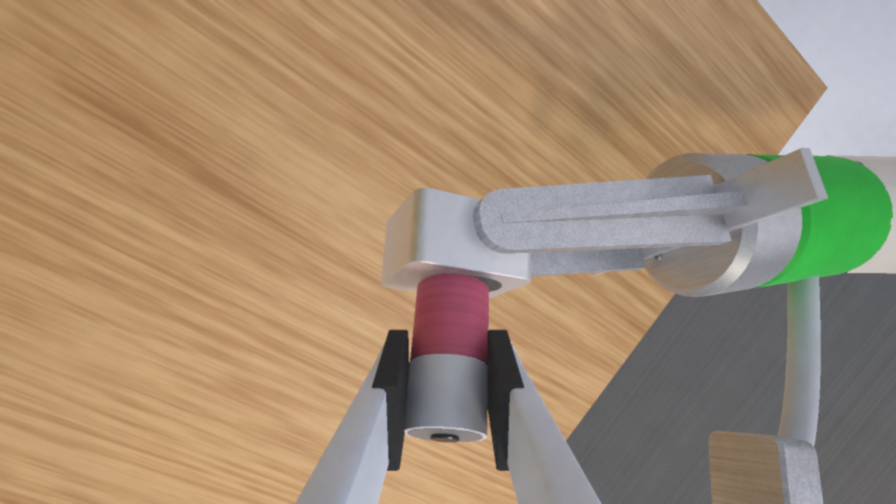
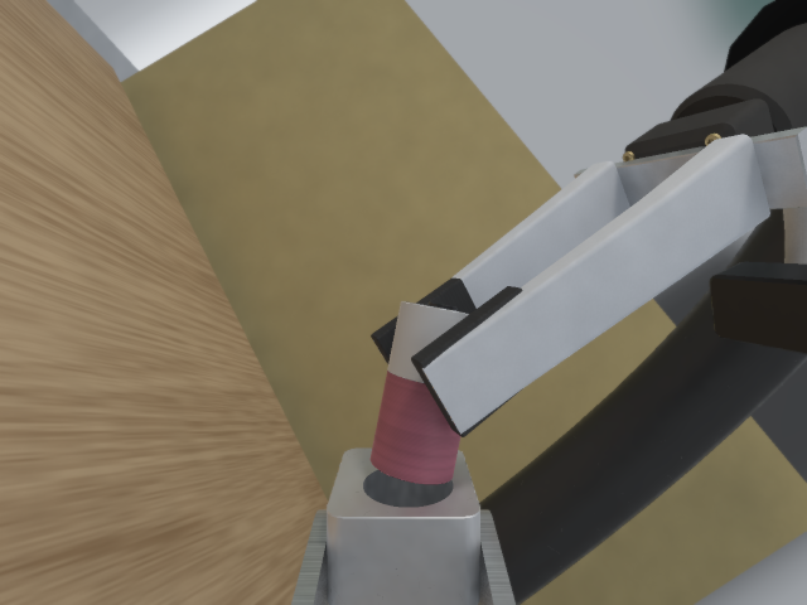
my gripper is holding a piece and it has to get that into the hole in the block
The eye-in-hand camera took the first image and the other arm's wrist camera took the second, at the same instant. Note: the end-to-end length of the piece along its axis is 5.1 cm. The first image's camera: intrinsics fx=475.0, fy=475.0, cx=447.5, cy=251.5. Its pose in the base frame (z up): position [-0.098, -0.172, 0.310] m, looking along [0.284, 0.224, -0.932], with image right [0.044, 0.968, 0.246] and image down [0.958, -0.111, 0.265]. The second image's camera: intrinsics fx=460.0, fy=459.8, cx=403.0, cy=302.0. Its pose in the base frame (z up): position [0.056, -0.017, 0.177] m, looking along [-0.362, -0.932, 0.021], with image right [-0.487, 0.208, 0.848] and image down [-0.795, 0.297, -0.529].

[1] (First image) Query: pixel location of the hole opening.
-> [465, 284]
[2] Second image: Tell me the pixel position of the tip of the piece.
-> [411, 467]
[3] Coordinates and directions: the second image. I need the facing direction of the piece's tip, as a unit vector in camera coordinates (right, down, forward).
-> [-0.19, 0.98, -0.01]
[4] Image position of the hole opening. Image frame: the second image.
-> [408, 483]
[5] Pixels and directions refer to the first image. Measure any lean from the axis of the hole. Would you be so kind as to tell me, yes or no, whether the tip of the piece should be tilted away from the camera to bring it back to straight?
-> No
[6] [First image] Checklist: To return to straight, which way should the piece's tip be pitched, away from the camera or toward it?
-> The tip should be pitched 12° toward the camera.
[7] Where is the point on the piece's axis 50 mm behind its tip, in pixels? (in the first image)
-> [445, 435]
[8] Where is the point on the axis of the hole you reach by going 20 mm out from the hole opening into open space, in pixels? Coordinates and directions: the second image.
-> [408, 418]
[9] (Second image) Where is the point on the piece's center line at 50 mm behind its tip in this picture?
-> [442, 308]
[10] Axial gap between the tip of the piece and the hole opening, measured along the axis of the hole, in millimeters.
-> 2.7 mm
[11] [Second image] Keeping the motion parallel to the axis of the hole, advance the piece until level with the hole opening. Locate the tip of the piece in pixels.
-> [411, 475]
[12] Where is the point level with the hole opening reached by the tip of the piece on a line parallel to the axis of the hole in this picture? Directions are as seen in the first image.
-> [453, 282]
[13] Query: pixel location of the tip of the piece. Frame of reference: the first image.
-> [453, 289]
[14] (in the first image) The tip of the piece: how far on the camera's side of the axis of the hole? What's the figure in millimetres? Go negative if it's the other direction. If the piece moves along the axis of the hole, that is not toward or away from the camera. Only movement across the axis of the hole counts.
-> 3.1
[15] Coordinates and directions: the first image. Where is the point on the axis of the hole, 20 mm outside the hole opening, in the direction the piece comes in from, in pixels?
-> [463, 339]
